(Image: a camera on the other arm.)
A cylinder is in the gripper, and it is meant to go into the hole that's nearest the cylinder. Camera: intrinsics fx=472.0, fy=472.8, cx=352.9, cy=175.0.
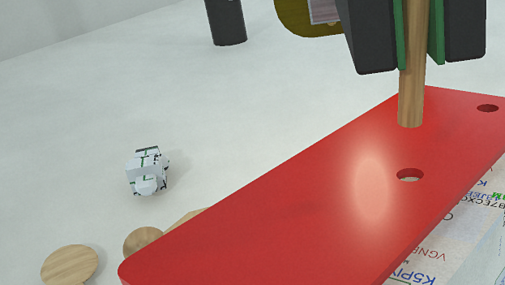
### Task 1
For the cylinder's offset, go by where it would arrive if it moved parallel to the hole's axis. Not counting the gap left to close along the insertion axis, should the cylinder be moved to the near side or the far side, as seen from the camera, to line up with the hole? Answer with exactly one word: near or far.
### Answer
far
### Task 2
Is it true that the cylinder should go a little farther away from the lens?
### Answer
Yes
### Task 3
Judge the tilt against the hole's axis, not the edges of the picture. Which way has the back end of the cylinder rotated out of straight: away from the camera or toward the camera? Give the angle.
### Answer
Toward the camera, 2.1°
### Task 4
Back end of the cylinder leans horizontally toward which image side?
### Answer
Right
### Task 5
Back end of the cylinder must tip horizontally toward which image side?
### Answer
Left
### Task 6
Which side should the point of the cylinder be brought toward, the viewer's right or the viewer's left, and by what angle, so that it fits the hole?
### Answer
The viewer's right, 4.0°
